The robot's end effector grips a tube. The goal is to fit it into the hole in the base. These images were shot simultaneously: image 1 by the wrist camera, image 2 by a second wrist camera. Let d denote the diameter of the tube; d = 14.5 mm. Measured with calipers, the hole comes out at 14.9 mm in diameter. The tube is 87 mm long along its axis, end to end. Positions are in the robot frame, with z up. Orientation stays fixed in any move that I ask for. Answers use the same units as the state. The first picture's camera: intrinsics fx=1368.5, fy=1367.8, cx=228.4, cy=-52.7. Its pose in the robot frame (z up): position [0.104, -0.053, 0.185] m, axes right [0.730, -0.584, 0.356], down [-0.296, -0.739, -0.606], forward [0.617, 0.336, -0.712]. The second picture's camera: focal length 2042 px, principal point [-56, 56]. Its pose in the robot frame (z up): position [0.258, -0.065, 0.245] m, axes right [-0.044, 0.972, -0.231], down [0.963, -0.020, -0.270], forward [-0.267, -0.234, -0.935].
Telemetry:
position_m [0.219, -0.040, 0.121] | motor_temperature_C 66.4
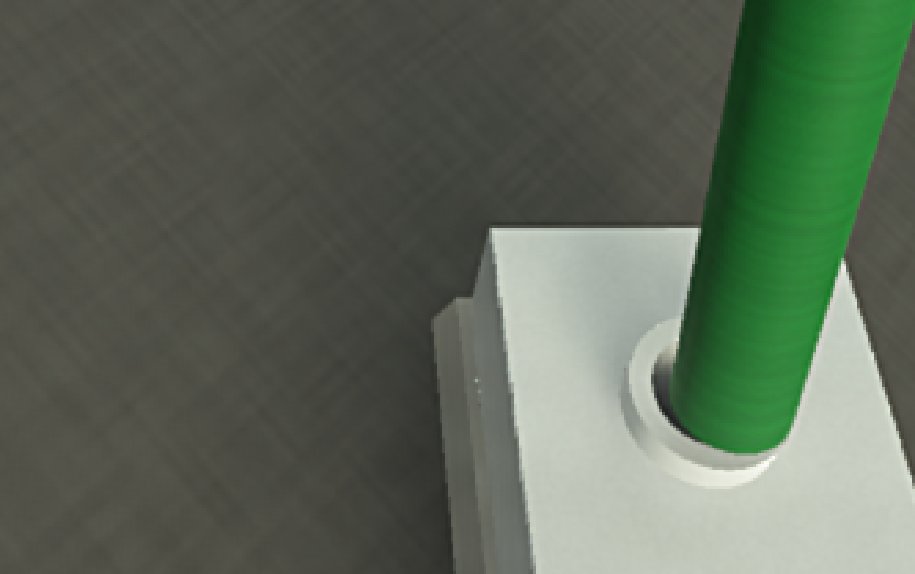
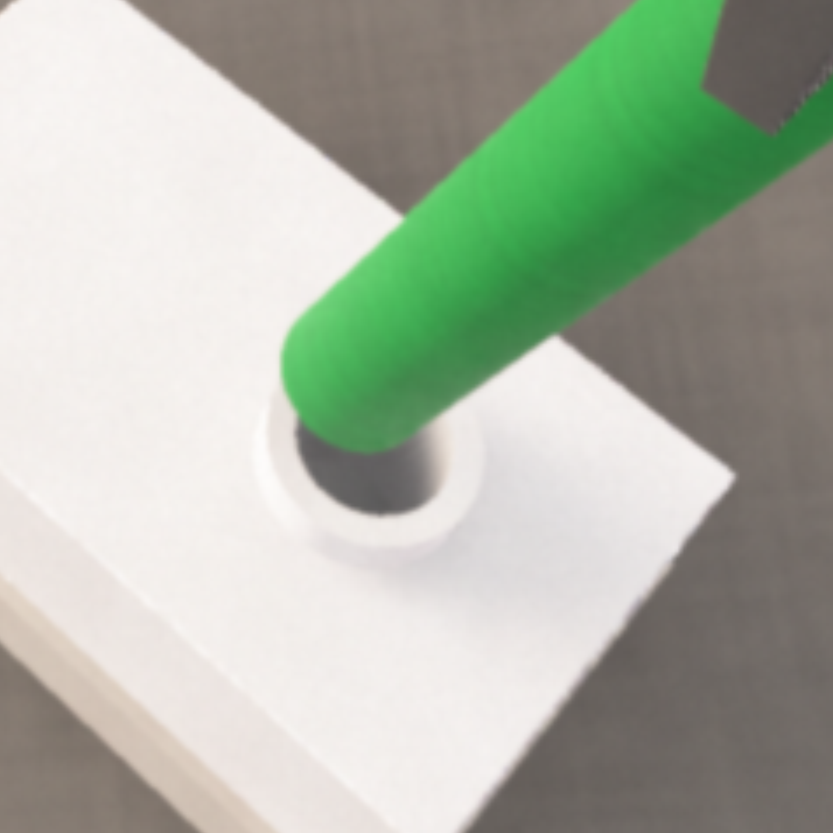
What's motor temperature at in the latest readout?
66.4 C
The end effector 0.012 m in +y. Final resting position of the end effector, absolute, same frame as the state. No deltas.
[0.219, -0.028, 0.121]
